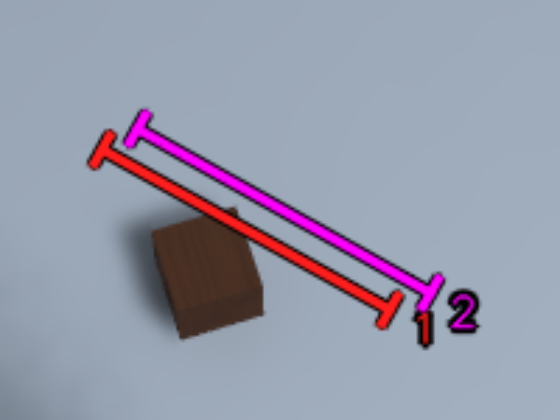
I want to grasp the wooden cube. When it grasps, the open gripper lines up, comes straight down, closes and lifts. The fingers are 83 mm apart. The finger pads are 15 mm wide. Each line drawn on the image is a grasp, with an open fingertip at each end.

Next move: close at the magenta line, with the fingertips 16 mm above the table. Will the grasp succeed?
No.
